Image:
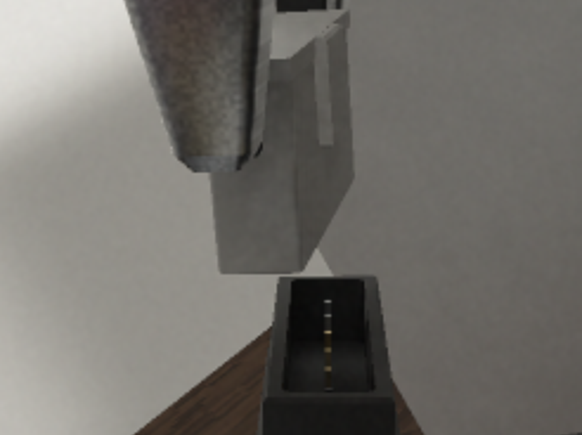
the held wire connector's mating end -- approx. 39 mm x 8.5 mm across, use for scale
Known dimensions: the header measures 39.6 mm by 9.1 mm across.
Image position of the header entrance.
[328, 328]
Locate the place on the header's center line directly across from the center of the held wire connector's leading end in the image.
[328, 228]
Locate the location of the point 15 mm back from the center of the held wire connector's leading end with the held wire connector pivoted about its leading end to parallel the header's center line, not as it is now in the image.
[293, 83]
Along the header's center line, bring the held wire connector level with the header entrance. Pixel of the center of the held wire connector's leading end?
[295, 319]
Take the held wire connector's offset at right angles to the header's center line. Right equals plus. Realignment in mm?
4 mm
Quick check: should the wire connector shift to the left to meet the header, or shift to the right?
It should shift to the right.
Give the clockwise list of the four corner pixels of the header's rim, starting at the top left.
[291, 279], [363, 278], [376, 392], [281, 392]
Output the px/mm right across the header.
9.0
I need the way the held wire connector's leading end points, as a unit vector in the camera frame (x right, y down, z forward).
[0.07, 0.94, 0.34]
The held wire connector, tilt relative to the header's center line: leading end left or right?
right
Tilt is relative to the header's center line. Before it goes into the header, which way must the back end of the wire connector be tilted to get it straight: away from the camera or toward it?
The back end must be tilted 2° away from the camera.
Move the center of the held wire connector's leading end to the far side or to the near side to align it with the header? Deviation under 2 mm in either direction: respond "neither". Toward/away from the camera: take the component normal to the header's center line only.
near side
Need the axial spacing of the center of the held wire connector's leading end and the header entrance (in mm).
11
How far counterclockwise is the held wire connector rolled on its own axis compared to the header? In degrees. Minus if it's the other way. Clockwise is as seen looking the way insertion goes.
-9
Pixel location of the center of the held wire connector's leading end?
[294, 221]
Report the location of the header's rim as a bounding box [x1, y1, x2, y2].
[281, 278, 376, 392]
